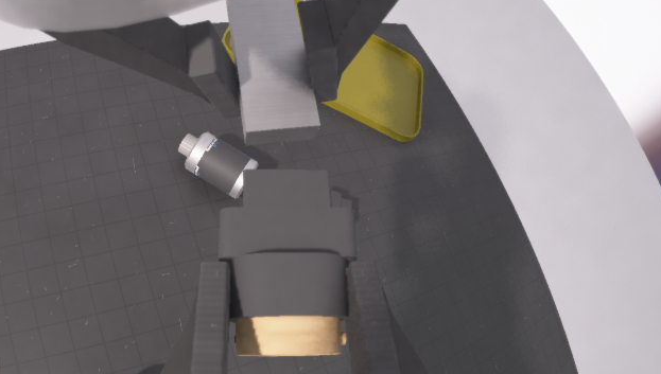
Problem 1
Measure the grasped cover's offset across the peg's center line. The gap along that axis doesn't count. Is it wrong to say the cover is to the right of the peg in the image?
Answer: Yes
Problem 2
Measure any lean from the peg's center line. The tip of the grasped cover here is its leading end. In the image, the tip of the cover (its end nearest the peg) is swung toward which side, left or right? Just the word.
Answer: right
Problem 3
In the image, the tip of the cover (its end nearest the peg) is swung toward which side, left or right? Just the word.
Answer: right
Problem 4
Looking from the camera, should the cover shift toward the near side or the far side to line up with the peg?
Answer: Near side
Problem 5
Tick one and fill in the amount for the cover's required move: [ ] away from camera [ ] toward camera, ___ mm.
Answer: Toward camera, 7.8 mm
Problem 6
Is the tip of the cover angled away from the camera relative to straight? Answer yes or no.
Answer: yes
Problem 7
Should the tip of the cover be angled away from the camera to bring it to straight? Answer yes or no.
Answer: no
